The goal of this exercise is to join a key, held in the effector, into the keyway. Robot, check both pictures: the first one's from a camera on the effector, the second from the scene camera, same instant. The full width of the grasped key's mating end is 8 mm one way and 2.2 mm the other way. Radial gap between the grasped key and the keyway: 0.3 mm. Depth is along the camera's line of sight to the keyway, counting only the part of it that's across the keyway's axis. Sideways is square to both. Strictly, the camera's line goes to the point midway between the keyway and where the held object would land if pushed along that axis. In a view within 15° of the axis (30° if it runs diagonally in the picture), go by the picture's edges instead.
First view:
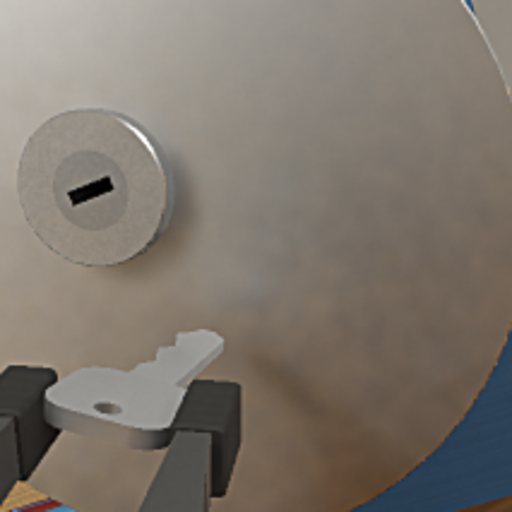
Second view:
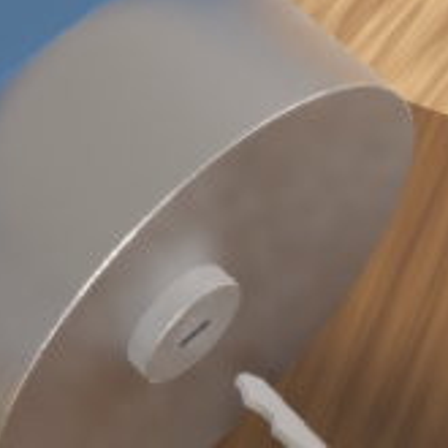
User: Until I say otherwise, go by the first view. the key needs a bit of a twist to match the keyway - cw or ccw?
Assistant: ccw

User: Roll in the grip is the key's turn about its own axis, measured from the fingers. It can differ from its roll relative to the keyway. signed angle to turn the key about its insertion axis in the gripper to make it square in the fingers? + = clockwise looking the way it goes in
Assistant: -9°

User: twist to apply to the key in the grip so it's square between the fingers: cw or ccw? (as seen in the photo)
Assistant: ccw

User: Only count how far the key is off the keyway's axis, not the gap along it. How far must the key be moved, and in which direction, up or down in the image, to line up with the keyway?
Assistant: 25.5 mm up

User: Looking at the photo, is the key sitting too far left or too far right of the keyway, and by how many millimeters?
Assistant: Too far right, 20.9 mm

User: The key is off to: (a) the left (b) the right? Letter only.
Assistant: b

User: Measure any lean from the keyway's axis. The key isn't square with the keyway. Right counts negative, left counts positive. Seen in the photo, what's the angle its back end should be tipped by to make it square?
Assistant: -4°

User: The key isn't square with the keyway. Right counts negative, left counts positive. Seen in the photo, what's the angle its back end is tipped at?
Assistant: 4°
